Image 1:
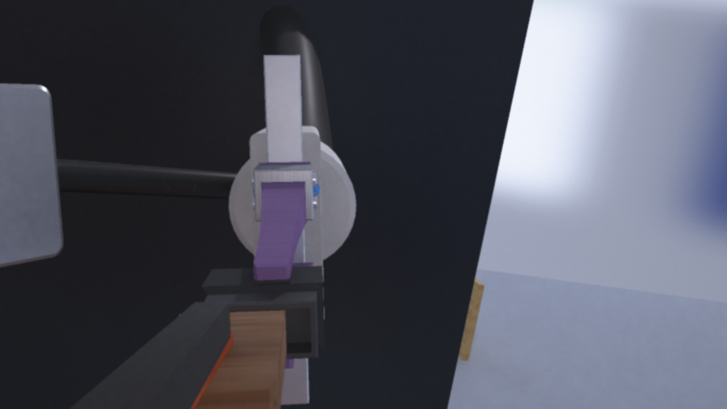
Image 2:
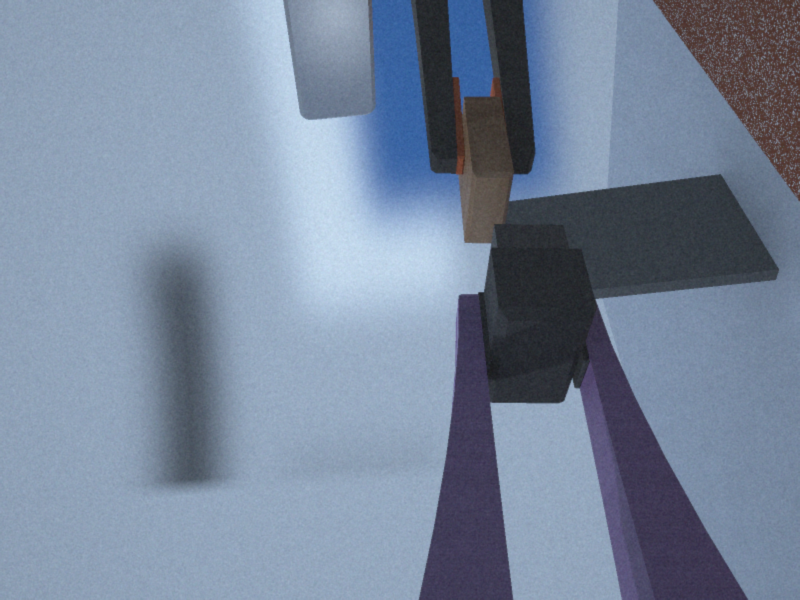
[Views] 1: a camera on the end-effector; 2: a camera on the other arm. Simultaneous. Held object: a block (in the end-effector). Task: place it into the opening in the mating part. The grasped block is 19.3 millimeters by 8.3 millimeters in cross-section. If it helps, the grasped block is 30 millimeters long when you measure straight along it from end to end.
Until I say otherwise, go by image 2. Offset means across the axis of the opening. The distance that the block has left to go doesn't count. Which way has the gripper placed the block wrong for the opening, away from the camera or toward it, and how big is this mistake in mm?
Toward the camera, 4.9 mm.

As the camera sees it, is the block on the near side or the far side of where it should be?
the near side

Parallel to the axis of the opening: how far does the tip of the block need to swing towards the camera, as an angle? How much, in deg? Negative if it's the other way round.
0

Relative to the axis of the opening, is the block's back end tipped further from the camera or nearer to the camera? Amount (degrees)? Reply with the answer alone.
0°

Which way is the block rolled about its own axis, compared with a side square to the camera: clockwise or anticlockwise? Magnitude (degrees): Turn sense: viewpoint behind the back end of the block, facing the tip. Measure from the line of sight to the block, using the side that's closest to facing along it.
anticlockwise, 12°

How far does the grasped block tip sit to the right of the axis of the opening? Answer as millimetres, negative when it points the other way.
-4.4

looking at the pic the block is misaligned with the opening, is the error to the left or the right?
to the left
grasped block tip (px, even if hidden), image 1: [234, 331]
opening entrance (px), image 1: [261, 332]
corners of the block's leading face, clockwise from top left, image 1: [185, 316], [280, 313], [281, 346], [187, 350]
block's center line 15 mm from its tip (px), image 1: [222, 366]
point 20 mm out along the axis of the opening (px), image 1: [251, 374]
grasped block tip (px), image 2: [488, 212]
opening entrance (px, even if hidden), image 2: [519, 268]
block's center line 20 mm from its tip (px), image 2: [480, 156]
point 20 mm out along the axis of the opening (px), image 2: [508, 205]
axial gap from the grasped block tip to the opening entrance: 13.0 mm
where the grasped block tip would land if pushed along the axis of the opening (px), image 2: [494, 254]
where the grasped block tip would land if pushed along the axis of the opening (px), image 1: [242, 308]
